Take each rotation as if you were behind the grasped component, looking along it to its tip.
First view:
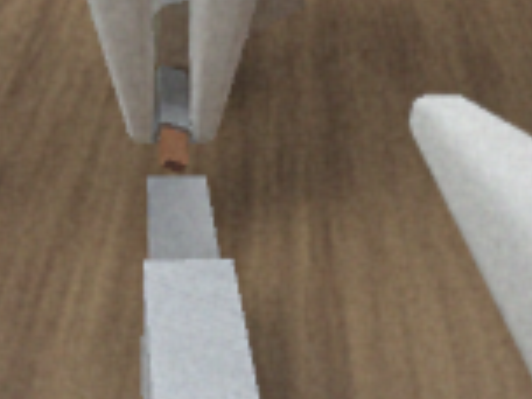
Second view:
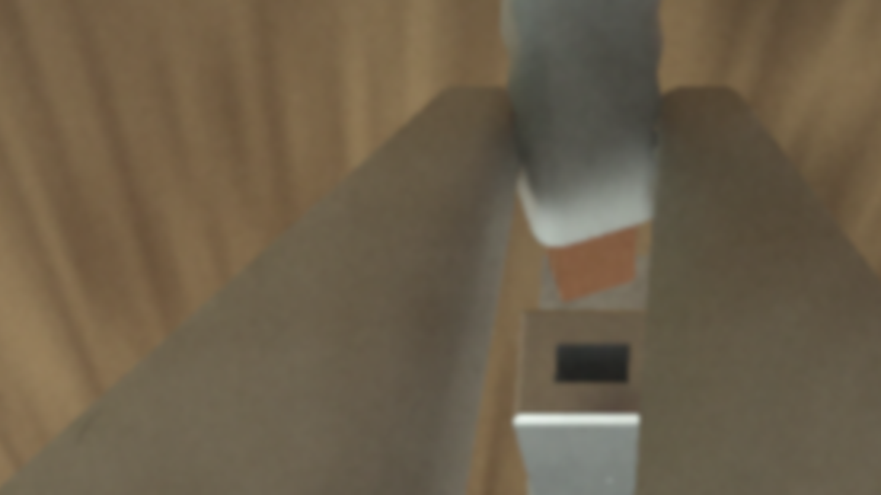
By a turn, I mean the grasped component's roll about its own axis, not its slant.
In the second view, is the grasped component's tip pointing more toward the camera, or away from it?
away
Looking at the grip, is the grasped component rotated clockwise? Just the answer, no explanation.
no
